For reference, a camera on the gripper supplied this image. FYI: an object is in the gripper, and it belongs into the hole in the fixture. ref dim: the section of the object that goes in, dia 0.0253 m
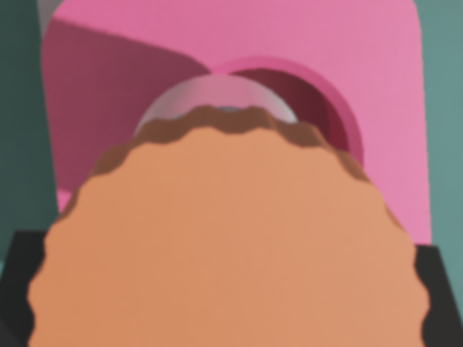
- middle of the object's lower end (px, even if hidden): (218, 162)
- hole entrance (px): (259, 161)
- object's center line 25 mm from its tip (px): (220, 198)
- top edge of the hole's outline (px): (260, 69)
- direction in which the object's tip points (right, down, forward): [-0.01, -0.22, 0.98]
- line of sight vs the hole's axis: 10 deg
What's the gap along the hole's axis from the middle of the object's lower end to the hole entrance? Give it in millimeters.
Hard to tell from nearly end-on: probably 0 to 19 mm. A side view would help.
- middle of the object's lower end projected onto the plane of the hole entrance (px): (218, 146)
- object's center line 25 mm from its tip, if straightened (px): (220, 198)
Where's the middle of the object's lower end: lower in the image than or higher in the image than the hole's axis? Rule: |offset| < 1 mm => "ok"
higher
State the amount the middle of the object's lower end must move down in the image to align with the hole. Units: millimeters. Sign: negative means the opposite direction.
2
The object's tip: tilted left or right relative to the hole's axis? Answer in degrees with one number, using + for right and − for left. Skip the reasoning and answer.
0
